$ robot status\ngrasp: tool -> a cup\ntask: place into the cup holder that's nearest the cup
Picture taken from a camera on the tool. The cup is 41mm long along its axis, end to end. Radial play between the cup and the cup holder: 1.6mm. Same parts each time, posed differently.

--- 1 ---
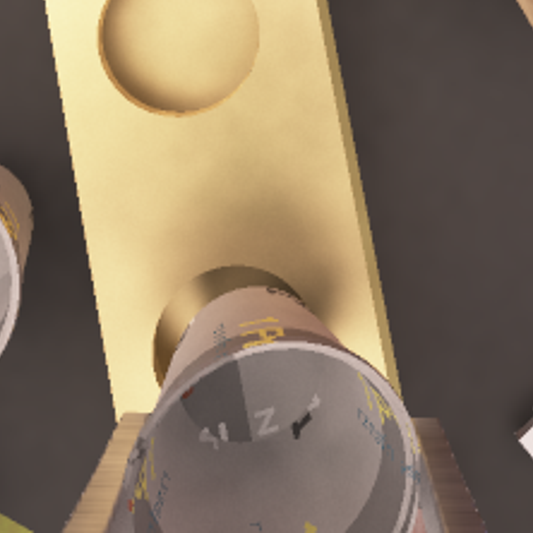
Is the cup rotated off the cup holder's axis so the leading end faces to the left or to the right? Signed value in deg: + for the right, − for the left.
-7.1
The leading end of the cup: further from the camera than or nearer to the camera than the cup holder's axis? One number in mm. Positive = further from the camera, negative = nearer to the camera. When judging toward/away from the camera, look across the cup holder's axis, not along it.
2
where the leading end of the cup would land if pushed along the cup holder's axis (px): (250, 358)

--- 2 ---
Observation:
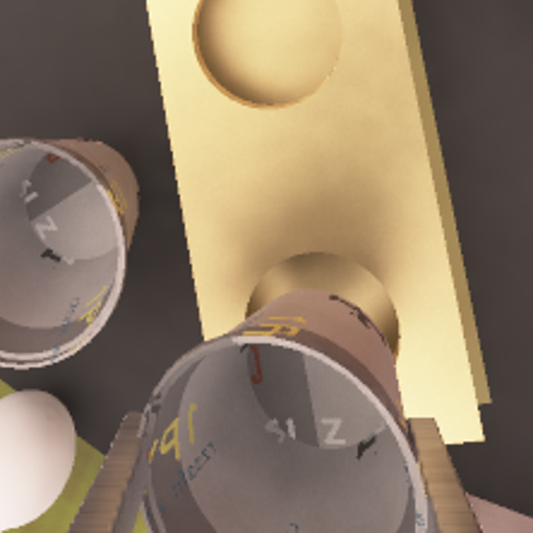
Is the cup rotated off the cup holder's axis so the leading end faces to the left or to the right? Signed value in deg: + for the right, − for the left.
8.9
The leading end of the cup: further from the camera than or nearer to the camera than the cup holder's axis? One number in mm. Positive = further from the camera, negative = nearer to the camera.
3
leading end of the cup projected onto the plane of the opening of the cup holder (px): (321, 342)

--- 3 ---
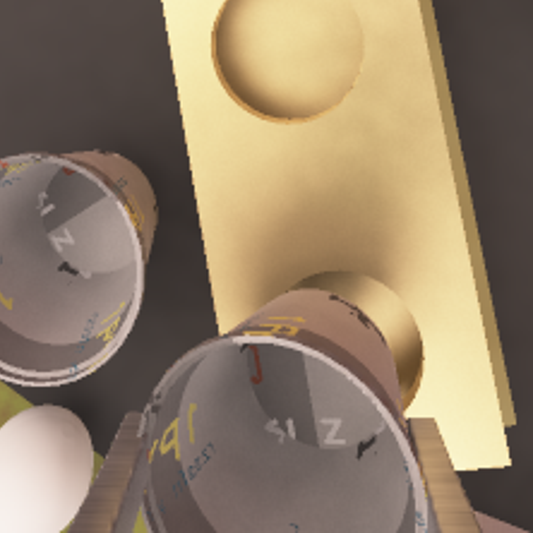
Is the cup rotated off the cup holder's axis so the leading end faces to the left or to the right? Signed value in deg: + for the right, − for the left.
7.8
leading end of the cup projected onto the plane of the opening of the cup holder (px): (321, 348)

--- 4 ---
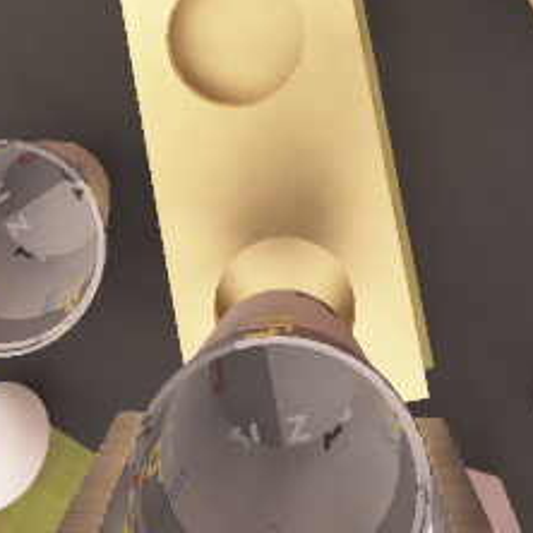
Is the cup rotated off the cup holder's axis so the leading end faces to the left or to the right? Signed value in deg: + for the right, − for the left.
0.0
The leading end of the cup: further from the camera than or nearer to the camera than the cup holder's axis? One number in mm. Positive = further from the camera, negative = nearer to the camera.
0
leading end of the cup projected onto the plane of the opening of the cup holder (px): (284, 309)

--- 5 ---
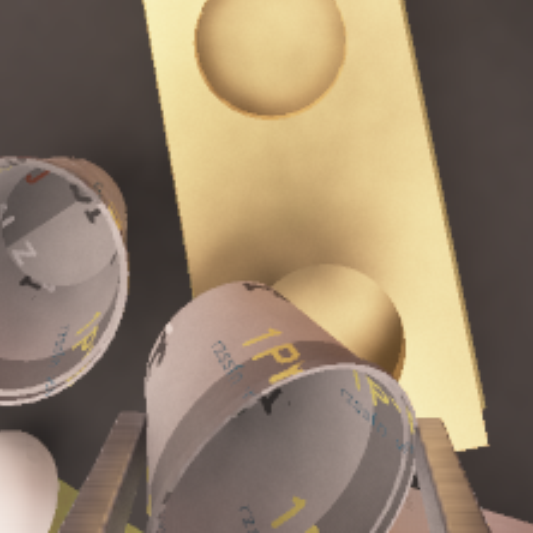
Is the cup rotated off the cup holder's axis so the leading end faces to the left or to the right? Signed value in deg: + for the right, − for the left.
-25.6
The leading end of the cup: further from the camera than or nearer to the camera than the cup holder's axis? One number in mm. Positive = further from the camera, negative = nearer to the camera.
-3
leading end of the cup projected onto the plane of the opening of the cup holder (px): (227, 331)

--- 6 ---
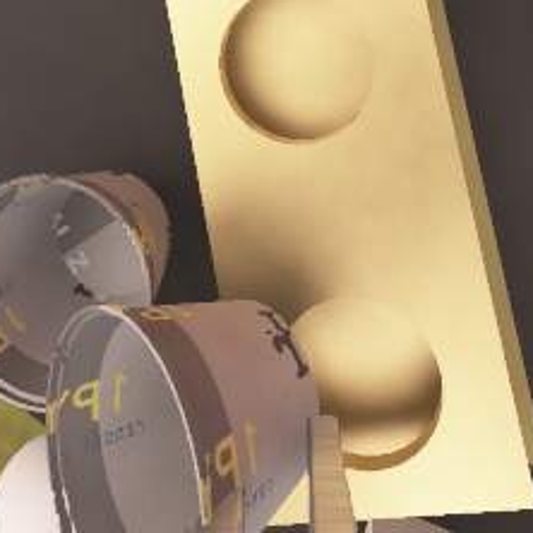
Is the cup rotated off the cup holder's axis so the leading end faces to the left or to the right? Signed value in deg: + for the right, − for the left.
33.6
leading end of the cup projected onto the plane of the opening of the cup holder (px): (270, 360)
